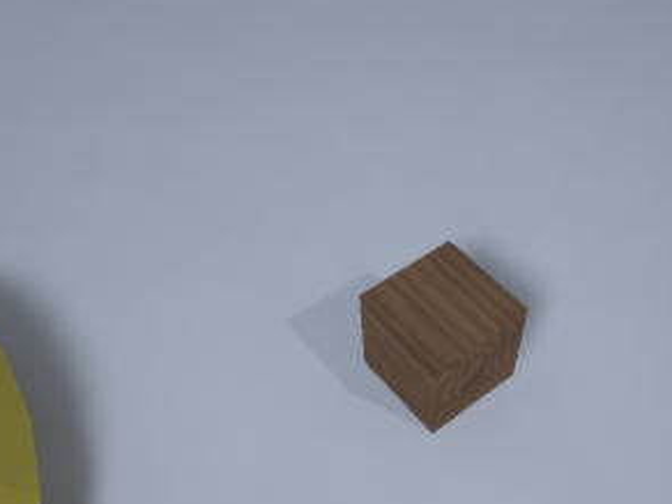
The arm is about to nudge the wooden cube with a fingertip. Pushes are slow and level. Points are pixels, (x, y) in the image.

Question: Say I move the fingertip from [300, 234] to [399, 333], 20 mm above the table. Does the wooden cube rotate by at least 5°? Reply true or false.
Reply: true
